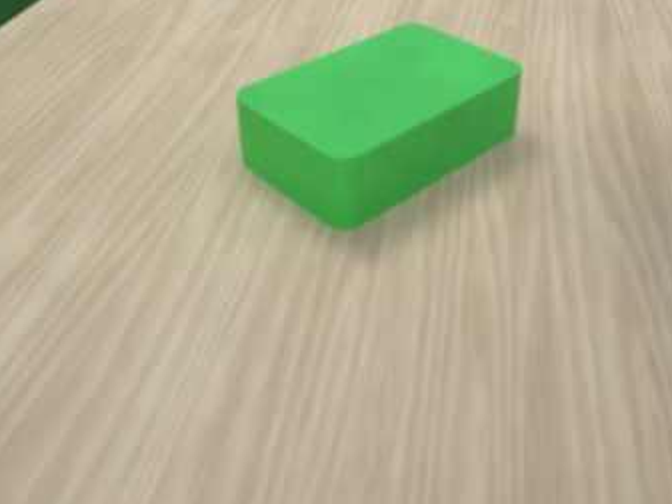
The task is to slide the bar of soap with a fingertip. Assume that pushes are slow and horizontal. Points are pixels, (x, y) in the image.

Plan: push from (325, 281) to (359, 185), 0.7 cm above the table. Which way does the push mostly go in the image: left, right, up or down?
up

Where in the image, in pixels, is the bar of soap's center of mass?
(383, 112)

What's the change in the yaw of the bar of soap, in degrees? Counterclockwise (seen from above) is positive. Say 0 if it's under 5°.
0
